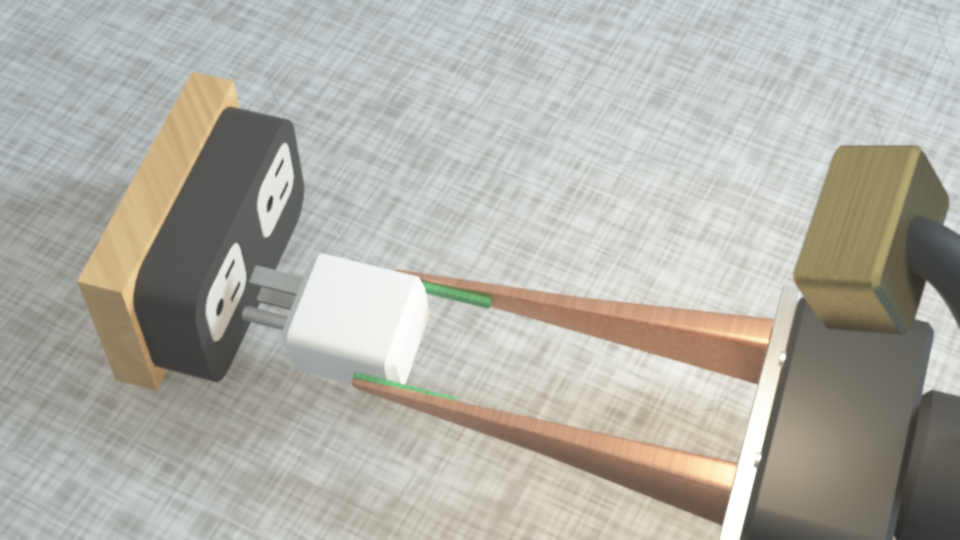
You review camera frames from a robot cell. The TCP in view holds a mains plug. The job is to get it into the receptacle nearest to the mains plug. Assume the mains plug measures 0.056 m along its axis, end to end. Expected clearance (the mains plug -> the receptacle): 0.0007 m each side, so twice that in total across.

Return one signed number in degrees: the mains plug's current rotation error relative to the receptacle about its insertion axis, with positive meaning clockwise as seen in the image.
-7.5

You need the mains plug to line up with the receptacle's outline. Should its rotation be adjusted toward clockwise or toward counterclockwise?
It should be adjusted toward clockwise.

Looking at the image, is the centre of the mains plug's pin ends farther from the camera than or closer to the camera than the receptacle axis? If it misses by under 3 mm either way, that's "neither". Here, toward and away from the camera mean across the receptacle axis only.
neither

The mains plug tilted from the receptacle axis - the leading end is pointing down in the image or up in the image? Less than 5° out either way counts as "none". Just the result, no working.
none
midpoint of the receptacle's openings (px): (226, 292)
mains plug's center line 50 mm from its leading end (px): (395, 333)
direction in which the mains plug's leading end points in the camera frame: [-0.95, -0.23, 0.19]
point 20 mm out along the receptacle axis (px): (284, 307)
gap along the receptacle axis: 7.8 mm
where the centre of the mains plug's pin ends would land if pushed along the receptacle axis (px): (228, 291)
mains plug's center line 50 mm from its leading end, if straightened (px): (395, 333)
